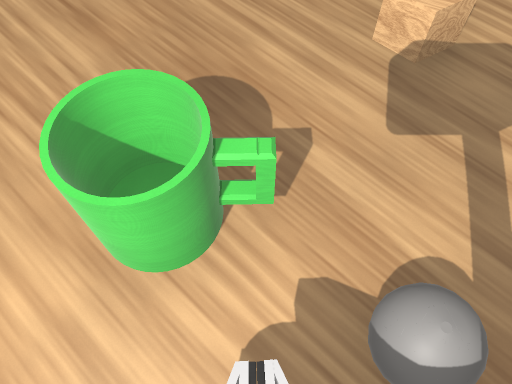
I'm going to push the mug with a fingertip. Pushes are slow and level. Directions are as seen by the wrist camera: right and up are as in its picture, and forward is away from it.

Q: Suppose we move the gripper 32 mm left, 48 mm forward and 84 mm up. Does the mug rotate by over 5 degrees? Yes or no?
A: Yes
